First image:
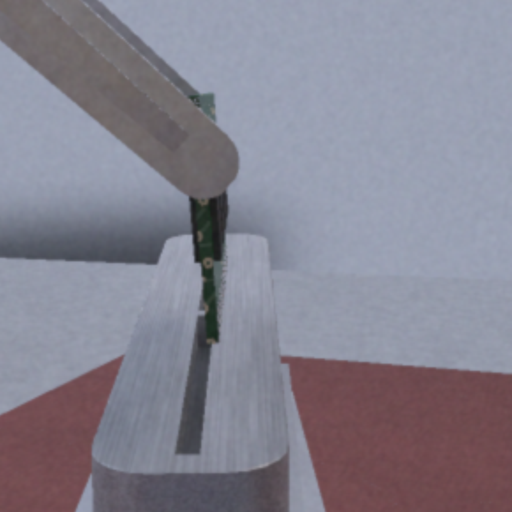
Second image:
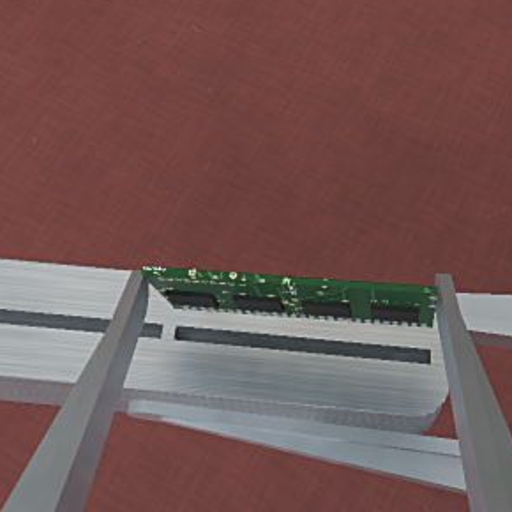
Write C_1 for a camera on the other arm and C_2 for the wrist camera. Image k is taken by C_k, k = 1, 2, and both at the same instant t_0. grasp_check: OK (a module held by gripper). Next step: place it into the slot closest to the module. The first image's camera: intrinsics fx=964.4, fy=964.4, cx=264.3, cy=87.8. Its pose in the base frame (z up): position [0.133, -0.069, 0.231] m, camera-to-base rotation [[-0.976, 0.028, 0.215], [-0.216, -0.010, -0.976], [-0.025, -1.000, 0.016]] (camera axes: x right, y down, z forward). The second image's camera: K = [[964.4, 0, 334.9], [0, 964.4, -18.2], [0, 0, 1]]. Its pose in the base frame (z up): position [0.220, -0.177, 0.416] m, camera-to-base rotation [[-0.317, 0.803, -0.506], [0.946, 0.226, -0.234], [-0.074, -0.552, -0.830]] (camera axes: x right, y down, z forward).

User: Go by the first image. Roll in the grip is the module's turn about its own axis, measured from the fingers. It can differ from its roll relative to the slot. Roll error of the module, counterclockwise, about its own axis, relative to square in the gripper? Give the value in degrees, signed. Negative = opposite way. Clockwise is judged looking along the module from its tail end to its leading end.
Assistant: -4

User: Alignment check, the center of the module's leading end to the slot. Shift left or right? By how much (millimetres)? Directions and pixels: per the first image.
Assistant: 3 mm left

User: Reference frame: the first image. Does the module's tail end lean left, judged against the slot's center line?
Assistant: Yes

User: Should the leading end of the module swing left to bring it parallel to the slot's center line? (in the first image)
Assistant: Yes

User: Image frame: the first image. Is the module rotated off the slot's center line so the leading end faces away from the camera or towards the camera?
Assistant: Towards

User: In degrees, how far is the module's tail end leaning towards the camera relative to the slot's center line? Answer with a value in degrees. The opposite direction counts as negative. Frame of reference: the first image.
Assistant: -4

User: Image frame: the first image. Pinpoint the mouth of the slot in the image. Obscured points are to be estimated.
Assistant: (198, 371)

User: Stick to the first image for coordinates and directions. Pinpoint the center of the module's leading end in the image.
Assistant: (219, 296)

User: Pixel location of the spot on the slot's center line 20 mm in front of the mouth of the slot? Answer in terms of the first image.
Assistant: (197, 247)

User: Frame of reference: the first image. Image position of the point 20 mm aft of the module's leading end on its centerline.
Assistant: (209, 169)

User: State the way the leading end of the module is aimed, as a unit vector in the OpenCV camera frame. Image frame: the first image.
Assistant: [0.08, 1.00, 0.00]

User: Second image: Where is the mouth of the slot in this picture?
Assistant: (302, 344)

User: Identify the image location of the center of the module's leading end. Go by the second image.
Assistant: (302, 314)

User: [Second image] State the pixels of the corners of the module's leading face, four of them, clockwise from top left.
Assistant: (179, 301), (429, 320), (428, 327), (178, 309)

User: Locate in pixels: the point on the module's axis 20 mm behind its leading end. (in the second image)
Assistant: (293, 294)

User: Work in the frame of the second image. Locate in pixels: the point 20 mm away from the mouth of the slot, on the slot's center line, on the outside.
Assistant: (300, 320)

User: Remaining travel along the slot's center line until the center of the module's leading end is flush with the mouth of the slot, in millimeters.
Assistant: 12 mm

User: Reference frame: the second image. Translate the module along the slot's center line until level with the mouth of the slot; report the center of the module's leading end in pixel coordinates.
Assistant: (303, 329)

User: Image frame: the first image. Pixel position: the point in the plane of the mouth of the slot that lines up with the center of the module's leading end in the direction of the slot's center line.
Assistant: (220, 371)

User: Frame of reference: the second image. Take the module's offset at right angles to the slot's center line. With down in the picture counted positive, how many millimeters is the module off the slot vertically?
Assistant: -3 mm

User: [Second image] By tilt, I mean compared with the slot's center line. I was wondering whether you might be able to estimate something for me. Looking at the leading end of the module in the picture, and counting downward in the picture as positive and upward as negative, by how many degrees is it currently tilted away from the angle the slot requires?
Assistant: -4°

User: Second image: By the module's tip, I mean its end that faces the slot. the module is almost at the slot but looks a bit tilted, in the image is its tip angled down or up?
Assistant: its tip is angled up.
